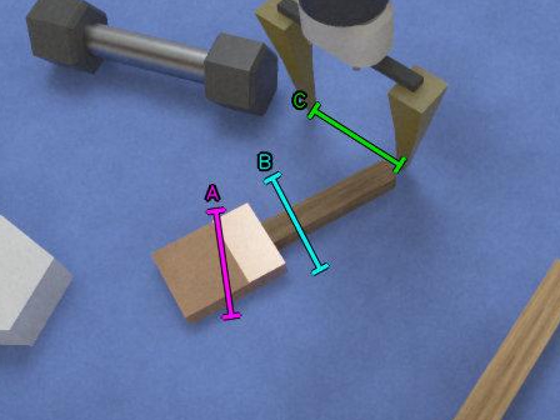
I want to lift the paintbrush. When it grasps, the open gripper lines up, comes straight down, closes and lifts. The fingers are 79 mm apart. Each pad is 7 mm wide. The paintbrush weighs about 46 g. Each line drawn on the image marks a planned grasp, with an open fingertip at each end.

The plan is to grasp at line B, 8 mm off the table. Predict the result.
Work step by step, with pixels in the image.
Open fingertips: (272, 177) and (320, 269)
Way in: clear.
The fingers overlap it by 4 mm from their tips.
Width at the pads: 17 mm
Once gripped, the pads press on it head-on.
Weight: about 46 g
Center of mass: (261, 240), 26 mm horizontally from the middle of where it's gripped
The pads can hold that.
Answer: It's held firmly, and lifts cleanly.
